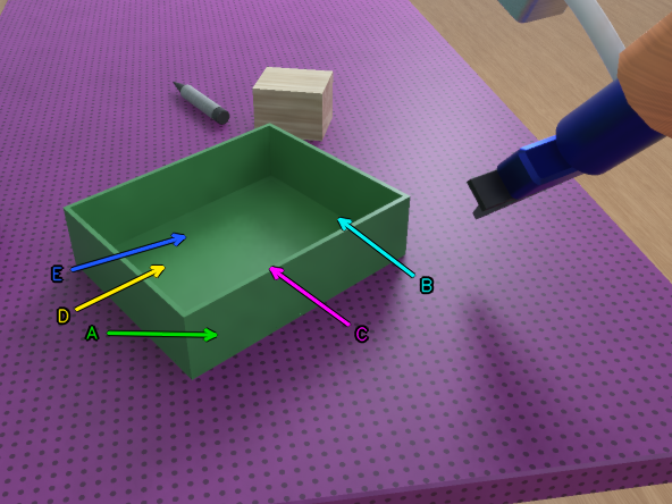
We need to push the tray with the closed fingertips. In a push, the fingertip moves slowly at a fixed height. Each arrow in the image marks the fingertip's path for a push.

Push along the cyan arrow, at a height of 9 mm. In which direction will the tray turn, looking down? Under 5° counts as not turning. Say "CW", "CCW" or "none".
CCW
